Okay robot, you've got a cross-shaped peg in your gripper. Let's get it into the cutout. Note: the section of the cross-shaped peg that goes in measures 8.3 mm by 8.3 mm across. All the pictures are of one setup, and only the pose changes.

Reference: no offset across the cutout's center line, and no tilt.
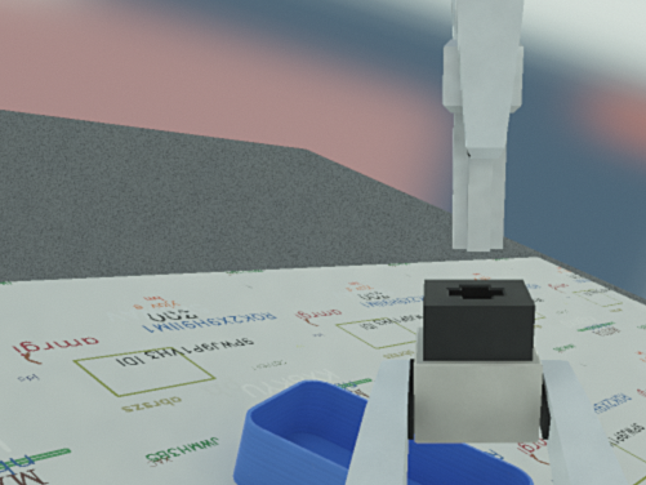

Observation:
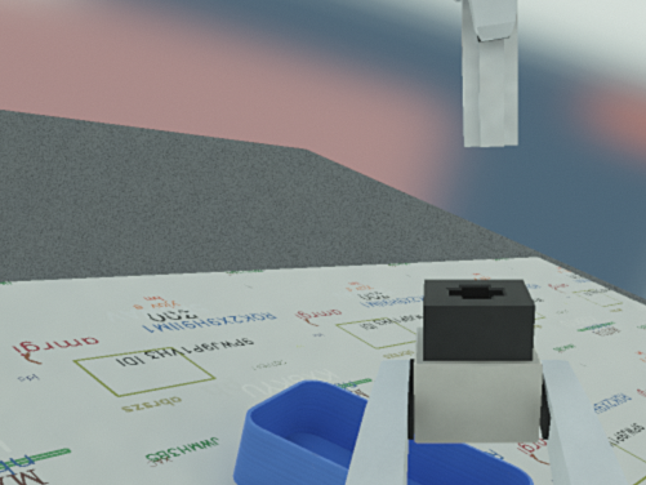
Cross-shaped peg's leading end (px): [490, 145]
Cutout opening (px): [476, 291]

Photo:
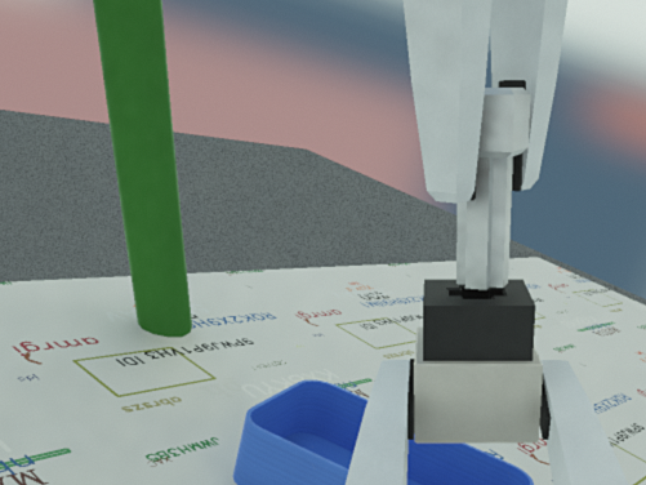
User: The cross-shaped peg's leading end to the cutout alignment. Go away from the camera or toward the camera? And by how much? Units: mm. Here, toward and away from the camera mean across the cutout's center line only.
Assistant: Toward, 1.4 mm
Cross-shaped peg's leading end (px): [482, 283]
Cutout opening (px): [476, 291]

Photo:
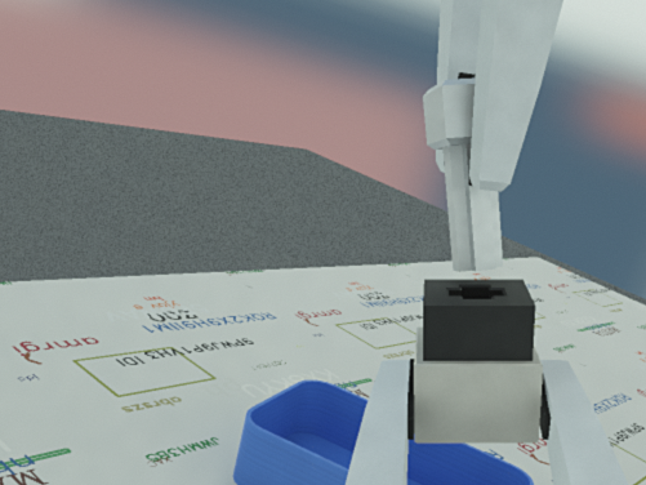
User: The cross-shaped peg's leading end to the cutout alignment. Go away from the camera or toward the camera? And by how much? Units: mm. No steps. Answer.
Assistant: Toward, 7.8 mm
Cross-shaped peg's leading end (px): [477, 268]
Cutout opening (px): [476, 291]

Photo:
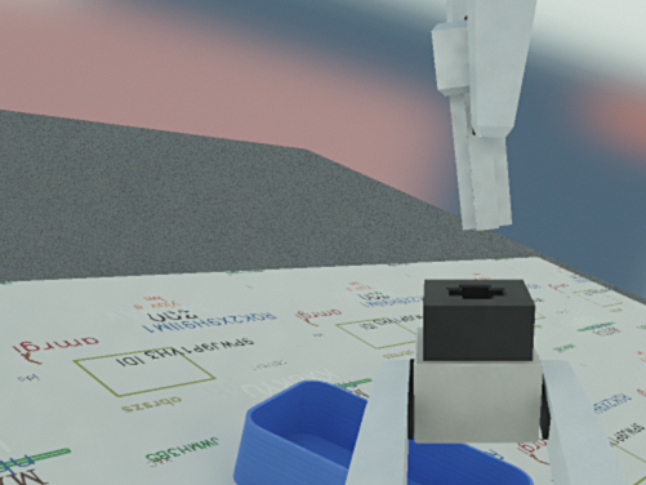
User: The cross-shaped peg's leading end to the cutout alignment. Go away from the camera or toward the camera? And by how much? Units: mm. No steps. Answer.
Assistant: Toward, 3.2 mm
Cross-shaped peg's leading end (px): [486, 225]
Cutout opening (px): [476, 291]

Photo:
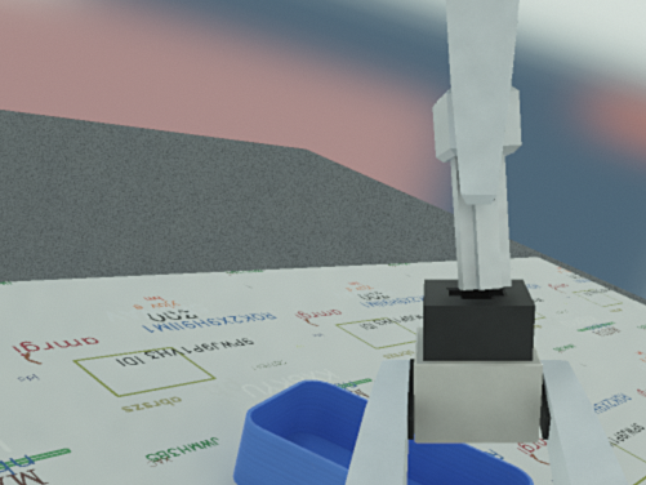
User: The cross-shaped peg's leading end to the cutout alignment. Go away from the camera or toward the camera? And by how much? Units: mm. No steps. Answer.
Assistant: Away, 1.0 mm
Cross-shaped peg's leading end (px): [484, 287]
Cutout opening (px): [476, 291]

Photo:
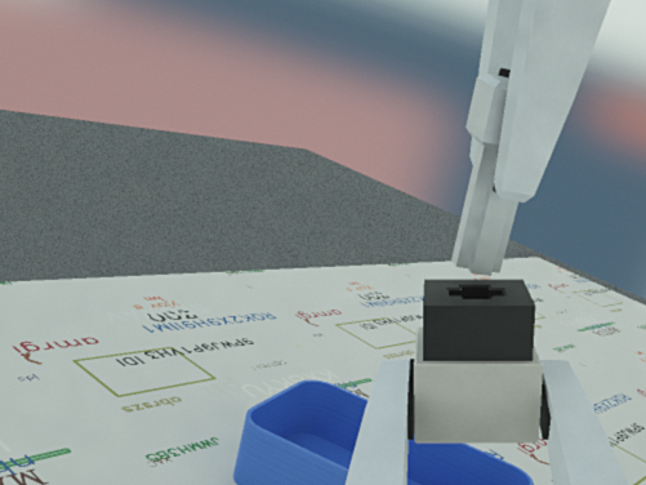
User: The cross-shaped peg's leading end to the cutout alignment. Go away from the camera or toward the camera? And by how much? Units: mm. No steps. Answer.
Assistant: Toward, 7.7 mm
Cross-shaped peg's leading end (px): [475, 266]
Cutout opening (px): [476, 291]

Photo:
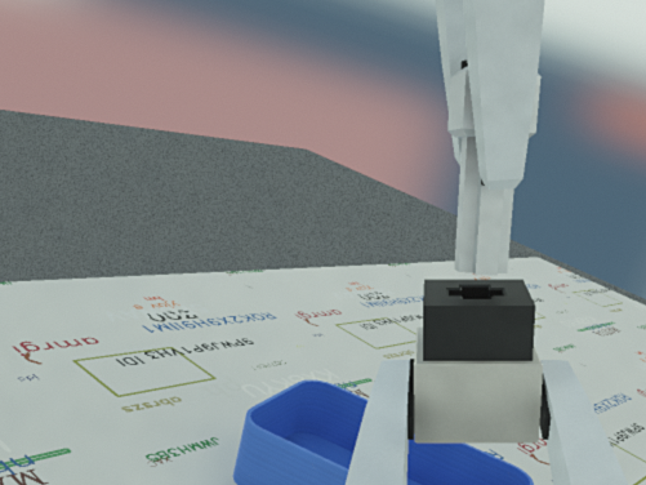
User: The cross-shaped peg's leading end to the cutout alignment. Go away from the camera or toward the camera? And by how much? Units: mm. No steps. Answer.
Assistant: Away, 1.3 mm
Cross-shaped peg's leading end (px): [480, 271]
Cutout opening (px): [476, 291]
